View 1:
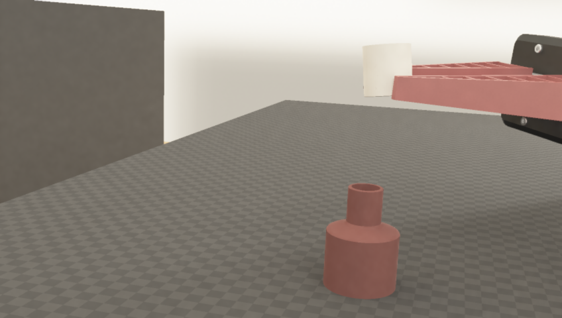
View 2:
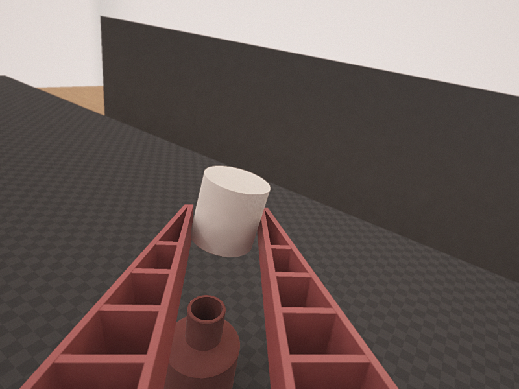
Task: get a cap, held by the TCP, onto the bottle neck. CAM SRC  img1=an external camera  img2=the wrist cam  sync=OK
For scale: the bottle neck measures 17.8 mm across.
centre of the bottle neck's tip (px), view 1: [365, 187]
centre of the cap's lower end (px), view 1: [388, 95]
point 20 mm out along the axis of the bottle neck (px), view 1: [368, 148]
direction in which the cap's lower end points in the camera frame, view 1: [0.05, 0.99, 0.11]
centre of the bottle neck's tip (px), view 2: [206, 308]
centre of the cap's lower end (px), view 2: [221, 239]
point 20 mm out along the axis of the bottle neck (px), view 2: [210, 274]
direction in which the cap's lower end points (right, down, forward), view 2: [-0.27, 0.89, 0.36]
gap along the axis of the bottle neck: 46.0 mm
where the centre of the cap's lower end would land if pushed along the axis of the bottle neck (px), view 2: [210, 326]
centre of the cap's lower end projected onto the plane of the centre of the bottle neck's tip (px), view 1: [381, 185]

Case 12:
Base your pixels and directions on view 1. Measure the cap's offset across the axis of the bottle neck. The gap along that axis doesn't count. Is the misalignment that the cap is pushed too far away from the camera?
Yes

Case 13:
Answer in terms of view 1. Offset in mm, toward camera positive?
-7.2 mm

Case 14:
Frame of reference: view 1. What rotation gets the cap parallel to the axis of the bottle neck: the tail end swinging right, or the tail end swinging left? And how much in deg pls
6° right

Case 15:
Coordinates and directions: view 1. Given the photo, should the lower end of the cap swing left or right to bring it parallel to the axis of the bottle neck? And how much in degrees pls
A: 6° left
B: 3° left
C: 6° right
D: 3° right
A

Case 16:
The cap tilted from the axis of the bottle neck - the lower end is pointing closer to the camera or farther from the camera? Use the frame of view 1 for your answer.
closer

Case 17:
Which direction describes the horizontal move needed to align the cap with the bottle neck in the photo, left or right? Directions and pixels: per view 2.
Left

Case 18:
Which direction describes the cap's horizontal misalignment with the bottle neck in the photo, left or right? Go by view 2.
Right
